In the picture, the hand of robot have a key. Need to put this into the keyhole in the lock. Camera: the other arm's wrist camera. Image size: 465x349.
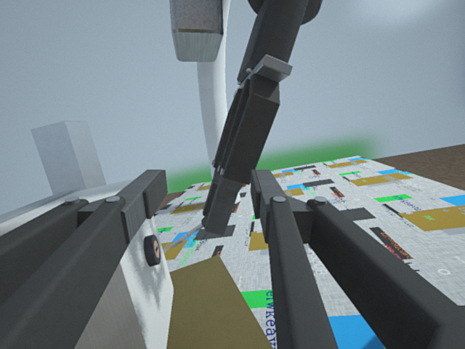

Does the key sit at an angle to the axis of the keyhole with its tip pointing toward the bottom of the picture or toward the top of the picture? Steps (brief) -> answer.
Tip at [171, 246]
30 mm back along its center line: [204, 223]
If it were straight, that would be at [210, 236]
The difference has a component of 13.9 px toward the top of the picture
At about 1.31 px/mm, that's 13.9 / 1.31 = 10.6 mm
Its rear end leans asin(10.6 / 30) = 21° that way, so its tip points toward the bottom of the picture
So: down
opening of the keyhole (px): [156, 249]
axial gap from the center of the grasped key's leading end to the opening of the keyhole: 11.4 mm
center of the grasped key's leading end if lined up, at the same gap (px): [171, 245]
